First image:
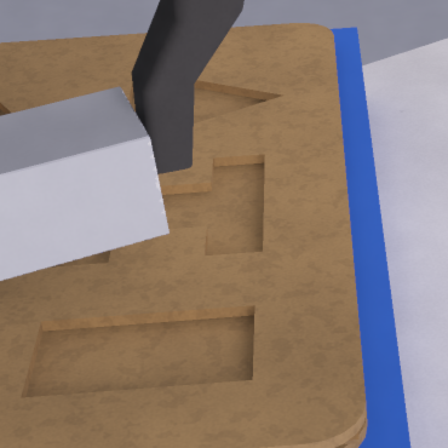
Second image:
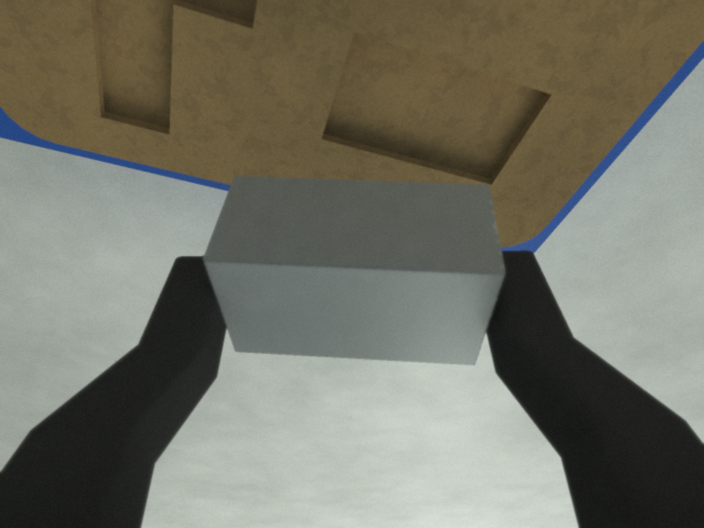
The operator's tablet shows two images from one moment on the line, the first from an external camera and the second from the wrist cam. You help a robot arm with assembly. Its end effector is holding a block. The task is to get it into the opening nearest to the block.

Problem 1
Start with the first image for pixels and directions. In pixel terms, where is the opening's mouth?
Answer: [142, 349]
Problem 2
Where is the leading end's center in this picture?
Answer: [40, 236]
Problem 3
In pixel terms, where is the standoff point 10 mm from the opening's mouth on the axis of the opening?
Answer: [137, 311]
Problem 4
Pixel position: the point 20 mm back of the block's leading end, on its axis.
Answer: [18, 148]
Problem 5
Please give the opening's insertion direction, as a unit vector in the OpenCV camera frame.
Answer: [0.04, 0.88, 0.46]
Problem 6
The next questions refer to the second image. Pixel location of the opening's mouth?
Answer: [431, 117]
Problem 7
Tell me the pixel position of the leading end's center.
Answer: [360, 231]
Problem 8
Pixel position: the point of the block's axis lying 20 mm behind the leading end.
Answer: [353, 310]
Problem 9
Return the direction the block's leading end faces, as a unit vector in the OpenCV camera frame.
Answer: [0.07, -0.74, 0.67]
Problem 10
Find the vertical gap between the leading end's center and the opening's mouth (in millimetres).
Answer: 36 mm
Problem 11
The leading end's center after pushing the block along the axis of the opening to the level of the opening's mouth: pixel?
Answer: [361, 131]
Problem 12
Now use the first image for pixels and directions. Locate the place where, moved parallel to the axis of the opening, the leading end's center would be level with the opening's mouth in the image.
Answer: [67, 379]
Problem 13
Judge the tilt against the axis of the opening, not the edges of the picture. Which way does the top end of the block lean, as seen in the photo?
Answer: Left
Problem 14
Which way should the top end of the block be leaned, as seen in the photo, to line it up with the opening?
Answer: Right
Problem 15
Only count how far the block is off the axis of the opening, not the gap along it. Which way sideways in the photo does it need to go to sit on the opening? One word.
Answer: right
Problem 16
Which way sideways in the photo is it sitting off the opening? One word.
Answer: left
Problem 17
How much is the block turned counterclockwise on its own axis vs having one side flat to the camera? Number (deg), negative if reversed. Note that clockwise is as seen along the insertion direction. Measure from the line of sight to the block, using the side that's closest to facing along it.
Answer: 3
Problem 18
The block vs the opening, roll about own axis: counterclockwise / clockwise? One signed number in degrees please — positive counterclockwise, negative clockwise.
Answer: 18
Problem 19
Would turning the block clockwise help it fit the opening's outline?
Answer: Yes.
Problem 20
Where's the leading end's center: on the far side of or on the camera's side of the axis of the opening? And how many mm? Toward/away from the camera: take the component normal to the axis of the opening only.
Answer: camera's side, 6 mm
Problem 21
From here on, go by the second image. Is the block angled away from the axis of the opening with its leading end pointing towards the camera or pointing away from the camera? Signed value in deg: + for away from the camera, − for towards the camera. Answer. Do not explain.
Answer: 1
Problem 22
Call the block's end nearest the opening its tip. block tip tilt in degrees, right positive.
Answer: 3
